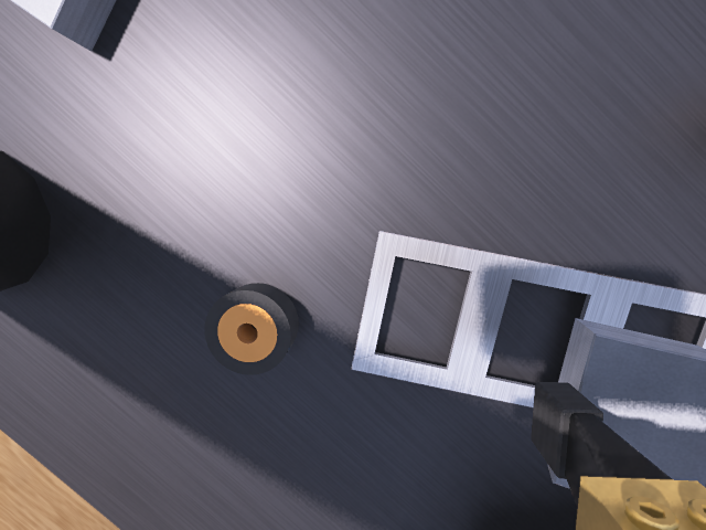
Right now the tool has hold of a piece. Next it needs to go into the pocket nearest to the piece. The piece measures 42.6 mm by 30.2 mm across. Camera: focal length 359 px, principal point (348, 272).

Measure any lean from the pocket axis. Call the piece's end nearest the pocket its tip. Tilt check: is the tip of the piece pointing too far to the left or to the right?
right
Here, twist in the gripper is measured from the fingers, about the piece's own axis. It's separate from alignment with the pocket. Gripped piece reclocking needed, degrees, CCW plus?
+11°
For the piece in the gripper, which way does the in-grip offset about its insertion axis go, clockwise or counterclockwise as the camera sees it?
clockwise
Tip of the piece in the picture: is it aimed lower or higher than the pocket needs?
lower
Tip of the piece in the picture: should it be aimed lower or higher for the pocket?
higher
